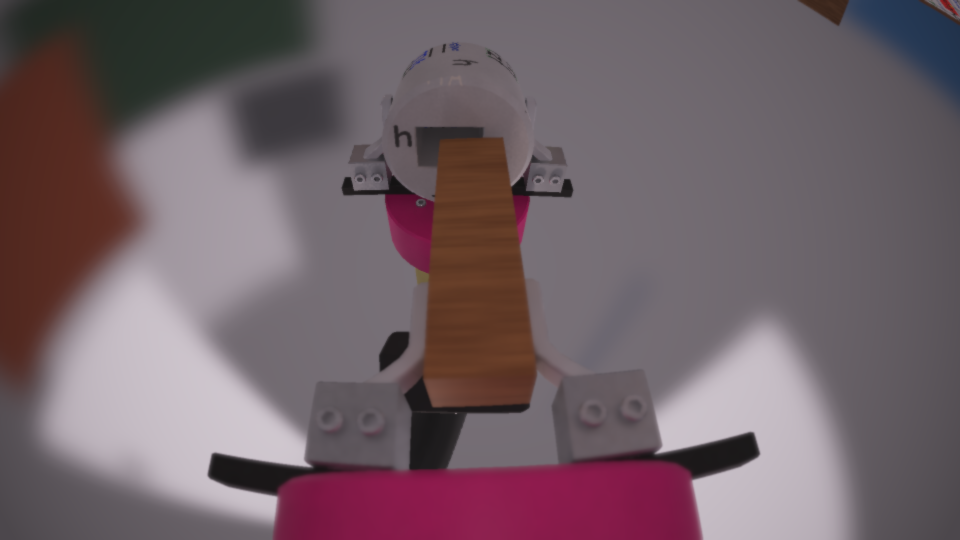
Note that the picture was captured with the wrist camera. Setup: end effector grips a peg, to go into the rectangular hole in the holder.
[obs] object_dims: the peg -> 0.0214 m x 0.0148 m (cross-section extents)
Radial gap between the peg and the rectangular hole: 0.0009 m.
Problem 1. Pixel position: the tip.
(472, 156)

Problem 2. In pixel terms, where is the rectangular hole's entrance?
(449, 148)

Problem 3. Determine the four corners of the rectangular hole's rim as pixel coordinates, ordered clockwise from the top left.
(415, 127), (483, 128), (481, 167), (417, 167)

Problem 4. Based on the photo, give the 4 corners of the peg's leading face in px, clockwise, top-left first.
(439, 139), (503, 137), (502, 172), (443, 174)

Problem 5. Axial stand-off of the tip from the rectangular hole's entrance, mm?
2 mm

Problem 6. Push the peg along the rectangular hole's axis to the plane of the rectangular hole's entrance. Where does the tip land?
(472, 152)

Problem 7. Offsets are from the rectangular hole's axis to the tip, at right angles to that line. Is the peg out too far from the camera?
Yes

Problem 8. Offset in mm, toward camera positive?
-2 mm

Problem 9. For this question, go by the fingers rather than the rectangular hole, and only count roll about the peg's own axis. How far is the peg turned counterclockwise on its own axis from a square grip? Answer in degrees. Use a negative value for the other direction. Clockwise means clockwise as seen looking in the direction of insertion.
0

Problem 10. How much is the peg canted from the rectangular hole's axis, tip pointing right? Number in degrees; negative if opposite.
0

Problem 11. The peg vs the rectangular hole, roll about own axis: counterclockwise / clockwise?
Counterclockwise

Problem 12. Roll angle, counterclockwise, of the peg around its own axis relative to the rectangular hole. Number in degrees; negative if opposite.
4
